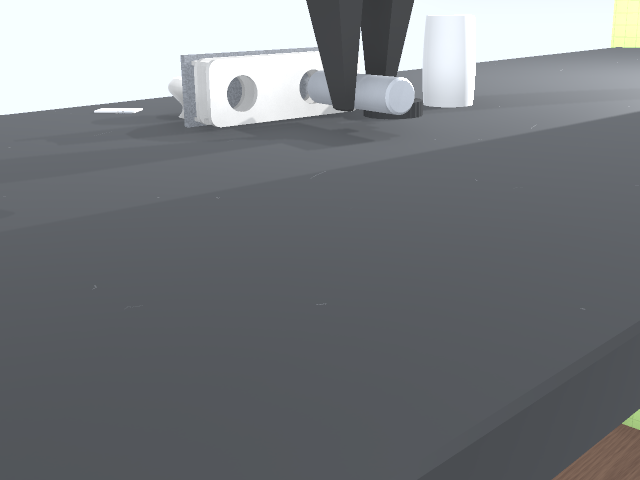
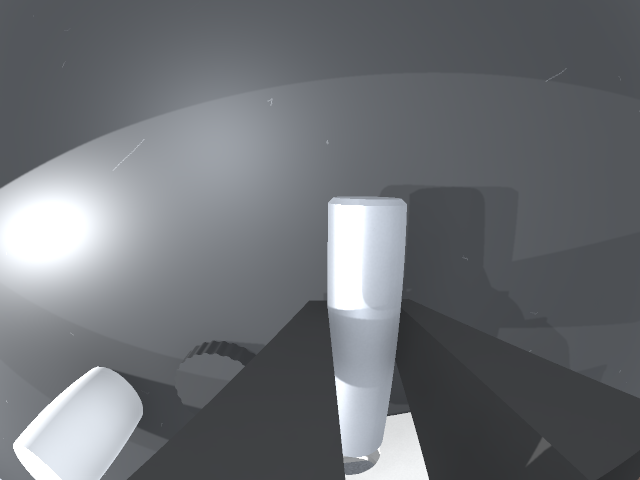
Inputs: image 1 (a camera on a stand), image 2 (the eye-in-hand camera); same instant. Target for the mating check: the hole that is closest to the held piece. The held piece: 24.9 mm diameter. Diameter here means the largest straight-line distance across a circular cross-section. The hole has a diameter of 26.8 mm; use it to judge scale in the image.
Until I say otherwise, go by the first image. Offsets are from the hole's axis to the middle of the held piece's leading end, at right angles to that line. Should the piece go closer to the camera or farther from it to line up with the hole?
Farther
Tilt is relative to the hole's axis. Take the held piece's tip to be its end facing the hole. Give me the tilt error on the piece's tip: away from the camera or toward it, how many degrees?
Away from the camera, 6°
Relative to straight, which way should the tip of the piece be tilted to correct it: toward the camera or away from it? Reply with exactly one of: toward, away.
toward
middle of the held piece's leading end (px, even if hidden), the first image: [320, 86]
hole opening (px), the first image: [313, 86]
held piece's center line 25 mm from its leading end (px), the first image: [338, 89]
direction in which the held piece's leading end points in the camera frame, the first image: [-0.54, -0.22, 0.82]
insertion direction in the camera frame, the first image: [-0.62, -0.21, 0.75]
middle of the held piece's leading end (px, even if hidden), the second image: [354, 438]
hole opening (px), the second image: [351, 453]
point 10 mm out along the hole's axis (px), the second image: [349, 439]
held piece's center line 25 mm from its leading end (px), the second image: [357, 398]
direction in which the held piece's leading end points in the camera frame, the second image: [0.00, 0.98, 0.18]
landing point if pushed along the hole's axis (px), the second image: [355, 453]
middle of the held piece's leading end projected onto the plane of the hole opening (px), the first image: [311, 85]
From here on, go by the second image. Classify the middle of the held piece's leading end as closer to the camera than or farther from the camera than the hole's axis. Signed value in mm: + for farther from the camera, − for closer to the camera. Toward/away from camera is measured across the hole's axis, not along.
-0.9
